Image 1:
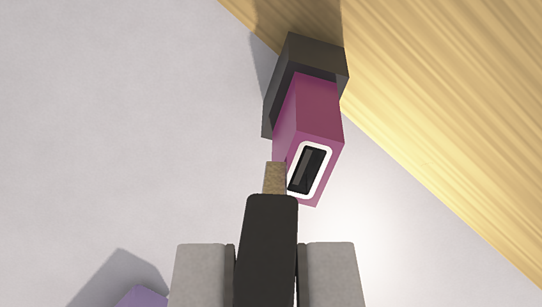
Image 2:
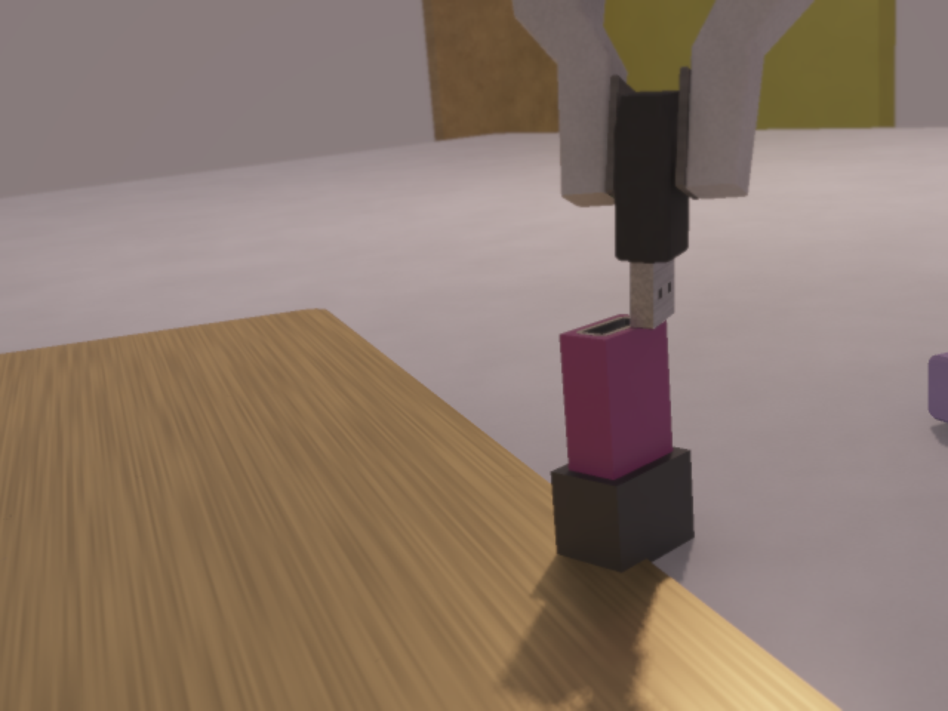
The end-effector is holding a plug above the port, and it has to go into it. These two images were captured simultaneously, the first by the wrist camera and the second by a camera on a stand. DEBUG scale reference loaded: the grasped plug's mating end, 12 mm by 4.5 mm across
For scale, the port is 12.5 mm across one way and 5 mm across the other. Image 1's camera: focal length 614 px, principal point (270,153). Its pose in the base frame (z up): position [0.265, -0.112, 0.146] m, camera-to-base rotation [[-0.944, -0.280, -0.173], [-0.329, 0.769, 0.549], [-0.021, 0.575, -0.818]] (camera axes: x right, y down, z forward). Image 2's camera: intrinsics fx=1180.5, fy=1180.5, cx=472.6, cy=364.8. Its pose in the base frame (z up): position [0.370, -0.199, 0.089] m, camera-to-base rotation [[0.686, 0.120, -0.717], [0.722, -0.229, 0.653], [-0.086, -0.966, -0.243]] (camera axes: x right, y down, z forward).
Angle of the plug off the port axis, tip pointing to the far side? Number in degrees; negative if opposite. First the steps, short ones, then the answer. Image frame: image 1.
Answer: Tip at (276,183)
30 mm back along its center line: (265,288)
If it were straight, that would be at (274,290)
The difference has a component of 2.0 px to the near side
At about 3.99 px/mm, that's 2.0 / 3.99 = 0.5 mm
Its tail end leans asin(0.5 / 30) = 1° that way, so its tip points to the far side
=> +1

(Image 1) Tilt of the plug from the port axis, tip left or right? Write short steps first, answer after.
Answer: Tip at (276,183)
30 mm back along its center line: (265,288)
If it were straight, that would be at (274,290)
The difference has a component of 9.1 px left
At about 5.76 px/mm, that's 9.1 / 5.76 = 1.6 mm
Its tail end leans asin(1.6 / 30) = 3° that way, so its tip points right
=> Right

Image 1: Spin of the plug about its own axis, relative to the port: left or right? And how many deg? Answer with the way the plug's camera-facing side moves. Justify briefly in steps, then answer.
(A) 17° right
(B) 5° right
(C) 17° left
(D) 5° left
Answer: Across its tip, its midline runs from (266,183) to (287,184)
Matched to the port, that would run from (266,180) to (286,186)
So it's rolled about 17° left
=> C

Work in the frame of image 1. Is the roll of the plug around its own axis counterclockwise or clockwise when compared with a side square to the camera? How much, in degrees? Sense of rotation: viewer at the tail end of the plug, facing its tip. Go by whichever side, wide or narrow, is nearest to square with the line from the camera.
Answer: 5° counterclockwise

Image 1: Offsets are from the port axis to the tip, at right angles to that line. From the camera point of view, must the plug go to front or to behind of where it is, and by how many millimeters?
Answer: To front, 3.1 mm

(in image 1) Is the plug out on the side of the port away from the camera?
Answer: Yes

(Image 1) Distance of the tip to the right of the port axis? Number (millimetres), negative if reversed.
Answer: -6.3

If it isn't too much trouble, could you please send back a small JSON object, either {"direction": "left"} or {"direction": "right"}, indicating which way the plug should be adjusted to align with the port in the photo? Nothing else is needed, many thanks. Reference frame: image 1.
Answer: {"direction": "right"}
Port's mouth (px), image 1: (306,170)
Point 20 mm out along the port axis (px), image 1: (309,235)
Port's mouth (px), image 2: (613,326)
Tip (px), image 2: (652,320)
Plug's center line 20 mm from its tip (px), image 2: (652,210)
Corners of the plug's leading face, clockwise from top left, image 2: (629,328), (651,312), (675,313), (653,329)
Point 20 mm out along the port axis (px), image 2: (607,215)
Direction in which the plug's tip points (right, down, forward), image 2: [0.05, 0.96, 0.28]
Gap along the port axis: 0.3 mm
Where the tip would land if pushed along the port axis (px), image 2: (652,322)
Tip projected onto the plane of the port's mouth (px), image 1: (276,182)
